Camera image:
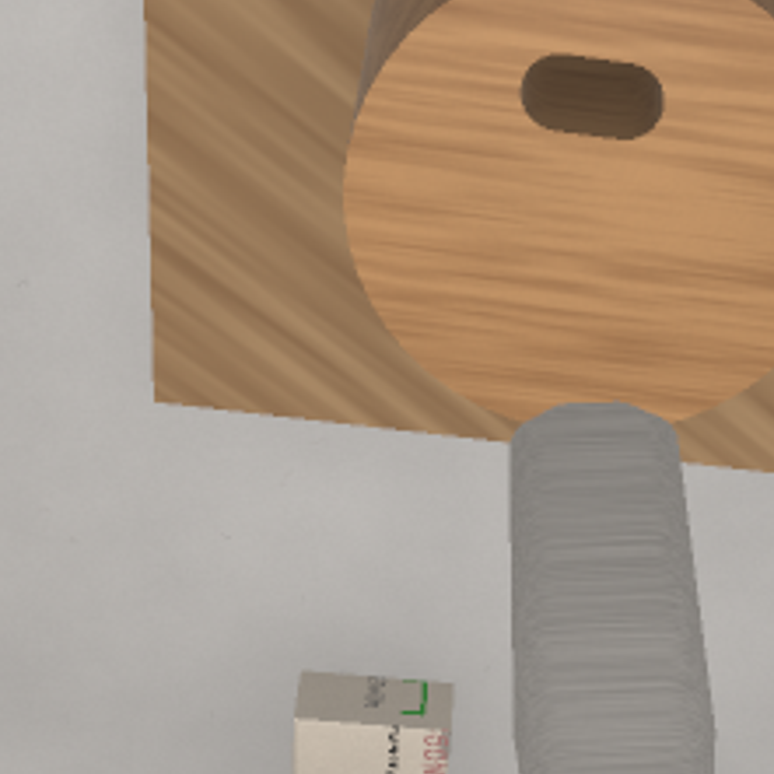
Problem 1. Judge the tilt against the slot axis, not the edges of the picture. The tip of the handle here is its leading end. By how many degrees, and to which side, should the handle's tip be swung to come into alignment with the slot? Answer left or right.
1.5 degrees, right

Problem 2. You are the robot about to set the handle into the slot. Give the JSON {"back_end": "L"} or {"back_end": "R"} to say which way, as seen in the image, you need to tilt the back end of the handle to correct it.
{"back_end": "L"}

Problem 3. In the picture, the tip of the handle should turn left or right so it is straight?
right

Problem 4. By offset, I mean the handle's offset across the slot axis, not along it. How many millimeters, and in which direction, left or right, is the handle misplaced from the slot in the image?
1 mm, left

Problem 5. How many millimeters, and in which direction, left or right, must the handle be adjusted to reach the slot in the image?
1 mm, right

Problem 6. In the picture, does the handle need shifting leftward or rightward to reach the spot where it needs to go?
It needs shifting rightward.

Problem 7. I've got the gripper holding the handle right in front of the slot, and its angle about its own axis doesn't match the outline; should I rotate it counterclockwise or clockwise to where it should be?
Rotate it 9.3° clockwise.

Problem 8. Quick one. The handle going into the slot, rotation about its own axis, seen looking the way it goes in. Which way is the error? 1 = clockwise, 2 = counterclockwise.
2

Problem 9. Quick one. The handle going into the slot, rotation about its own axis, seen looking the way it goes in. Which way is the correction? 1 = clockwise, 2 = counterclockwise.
1
